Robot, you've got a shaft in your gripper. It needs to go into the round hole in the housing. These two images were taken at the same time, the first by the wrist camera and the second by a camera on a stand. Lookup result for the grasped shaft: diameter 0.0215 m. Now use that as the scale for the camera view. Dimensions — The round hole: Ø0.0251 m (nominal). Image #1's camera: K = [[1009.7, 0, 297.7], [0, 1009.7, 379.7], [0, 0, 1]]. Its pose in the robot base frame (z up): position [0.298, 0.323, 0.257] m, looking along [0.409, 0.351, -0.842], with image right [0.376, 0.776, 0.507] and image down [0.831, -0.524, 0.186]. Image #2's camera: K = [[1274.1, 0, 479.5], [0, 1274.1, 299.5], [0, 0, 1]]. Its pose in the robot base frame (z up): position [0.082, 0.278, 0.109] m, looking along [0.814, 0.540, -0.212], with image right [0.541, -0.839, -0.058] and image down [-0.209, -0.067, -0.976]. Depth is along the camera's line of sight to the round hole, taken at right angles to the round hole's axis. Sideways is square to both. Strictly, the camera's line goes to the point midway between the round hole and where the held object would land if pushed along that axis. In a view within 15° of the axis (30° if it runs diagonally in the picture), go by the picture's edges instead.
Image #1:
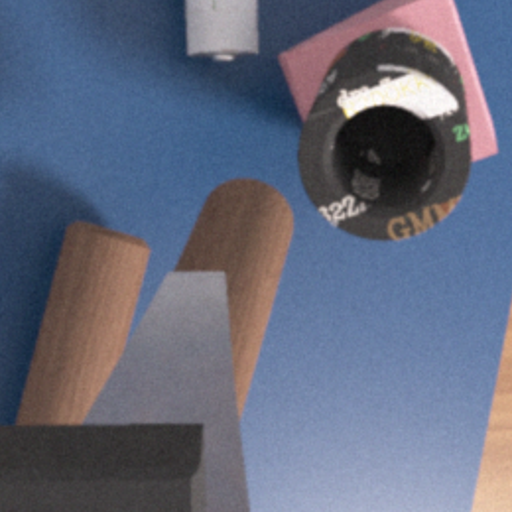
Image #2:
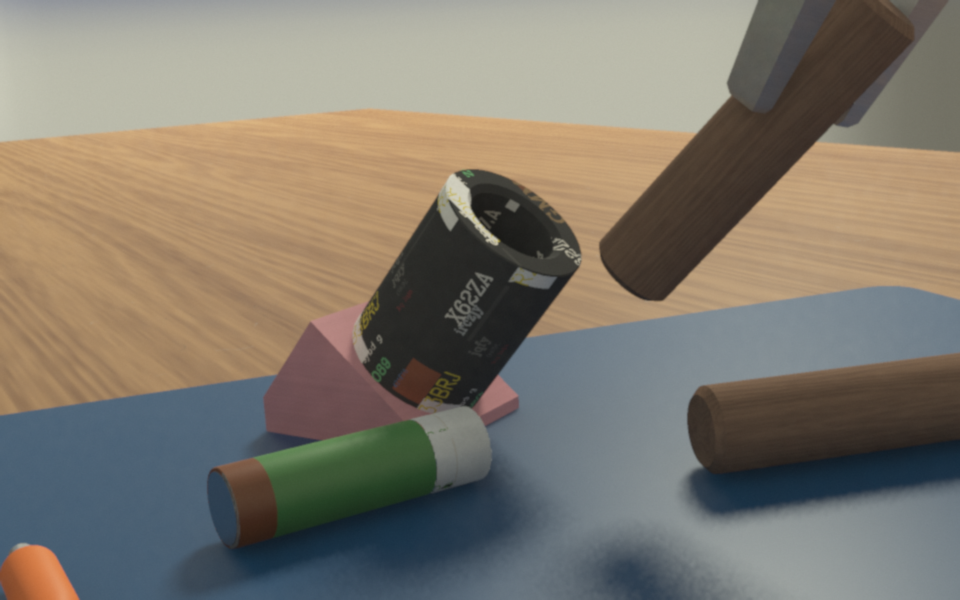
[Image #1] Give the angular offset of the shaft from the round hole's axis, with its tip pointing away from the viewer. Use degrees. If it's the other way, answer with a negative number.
-7
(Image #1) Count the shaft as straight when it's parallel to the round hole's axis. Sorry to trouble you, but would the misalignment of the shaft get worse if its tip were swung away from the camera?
No
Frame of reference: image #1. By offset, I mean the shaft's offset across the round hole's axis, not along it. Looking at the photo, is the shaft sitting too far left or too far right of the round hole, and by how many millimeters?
Too far left, 25.9 mm
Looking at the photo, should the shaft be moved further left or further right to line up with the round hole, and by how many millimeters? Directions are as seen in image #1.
Further right, 25.9 mm
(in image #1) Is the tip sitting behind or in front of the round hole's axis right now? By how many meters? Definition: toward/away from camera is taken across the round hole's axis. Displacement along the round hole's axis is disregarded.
Behind, 0.0195 m
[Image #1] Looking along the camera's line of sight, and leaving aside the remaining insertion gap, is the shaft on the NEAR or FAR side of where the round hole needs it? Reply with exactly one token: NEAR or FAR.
FAR
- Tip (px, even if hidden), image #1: [249, 217]
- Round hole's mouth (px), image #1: [383, 159]
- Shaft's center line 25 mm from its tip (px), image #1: [229, 270]
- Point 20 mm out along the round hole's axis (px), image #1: [379, 186]
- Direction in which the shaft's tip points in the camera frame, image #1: [0.13, -0.58, 0.80]
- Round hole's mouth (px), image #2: [515, 220]
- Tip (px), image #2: [627, 275]
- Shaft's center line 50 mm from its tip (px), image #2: [767, 124]
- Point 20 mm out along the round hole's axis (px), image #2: [556, 161]
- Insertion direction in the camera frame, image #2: [-0.50, 0.70, 0.51]
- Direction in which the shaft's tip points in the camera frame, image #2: [-0.59, 0.68, 0.43]
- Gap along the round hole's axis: 0.0113 m
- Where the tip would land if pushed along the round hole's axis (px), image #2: [602, 307]
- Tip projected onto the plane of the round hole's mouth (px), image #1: [256, 201]
